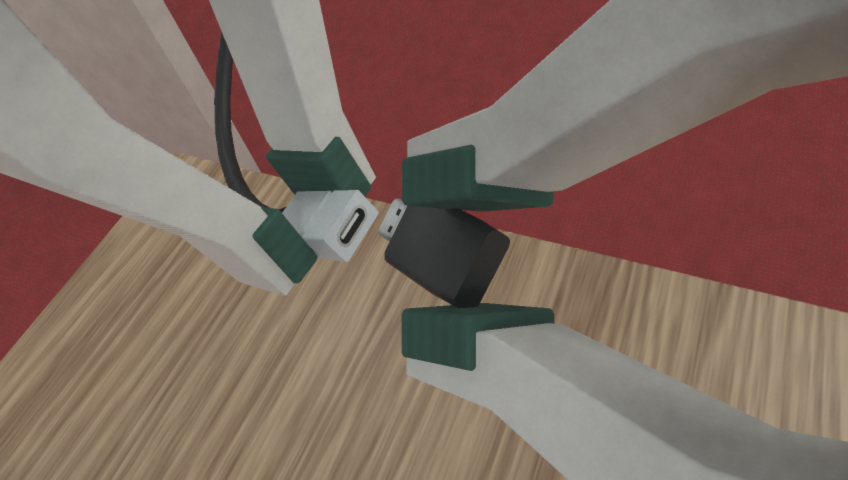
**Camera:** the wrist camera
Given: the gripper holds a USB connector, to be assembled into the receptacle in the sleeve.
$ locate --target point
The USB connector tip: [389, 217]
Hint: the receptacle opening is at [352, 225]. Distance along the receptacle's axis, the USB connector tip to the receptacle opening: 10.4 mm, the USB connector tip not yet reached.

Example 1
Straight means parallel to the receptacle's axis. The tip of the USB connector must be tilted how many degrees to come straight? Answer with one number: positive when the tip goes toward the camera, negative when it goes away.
+6°

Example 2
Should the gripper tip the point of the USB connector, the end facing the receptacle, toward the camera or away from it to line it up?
Toward the camera

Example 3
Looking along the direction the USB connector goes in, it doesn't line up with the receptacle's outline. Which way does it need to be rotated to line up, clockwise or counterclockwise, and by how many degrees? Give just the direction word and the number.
clockwise 20

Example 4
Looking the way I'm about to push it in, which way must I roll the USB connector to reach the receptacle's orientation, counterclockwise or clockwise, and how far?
Clockwise, 20°.

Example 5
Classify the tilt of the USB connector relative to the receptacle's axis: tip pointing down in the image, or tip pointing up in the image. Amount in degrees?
Up, 18°

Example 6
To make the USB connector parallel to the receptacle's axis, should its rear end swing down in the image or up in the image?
Up

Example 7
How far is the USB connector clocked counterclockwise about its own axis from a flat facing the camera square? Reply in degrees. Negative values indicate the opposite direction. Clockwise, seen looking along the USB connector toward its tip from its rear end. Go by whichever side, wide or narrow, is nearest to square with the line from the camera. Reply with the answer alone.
5

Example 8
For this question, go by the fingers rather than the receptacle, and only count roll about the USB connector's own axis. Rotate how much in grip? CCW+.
+17°

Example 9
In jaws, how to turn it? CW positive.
-17°

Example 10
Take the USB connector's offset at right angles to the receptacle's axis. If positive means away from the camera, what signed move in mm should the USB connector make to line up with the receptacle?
-1.0 mm

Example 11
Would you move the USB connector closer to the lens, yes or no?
Yes

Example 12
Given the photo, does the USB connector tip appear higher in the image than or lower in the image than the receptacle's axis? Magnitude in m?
Higher, 0.0020 m

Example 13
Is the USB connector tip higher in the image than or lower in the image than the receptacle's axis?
Higher
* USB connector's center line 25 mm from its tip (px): [471, 265]
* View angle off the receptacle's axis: 38°
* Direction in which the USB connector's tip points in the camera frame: [-0.58, -0.35, 0.73]
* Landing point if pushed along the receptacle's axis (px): [356, 216]
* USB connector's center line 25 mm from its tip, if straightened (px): [489, 220]
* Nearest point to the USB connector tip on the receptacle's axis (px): [385, 227]
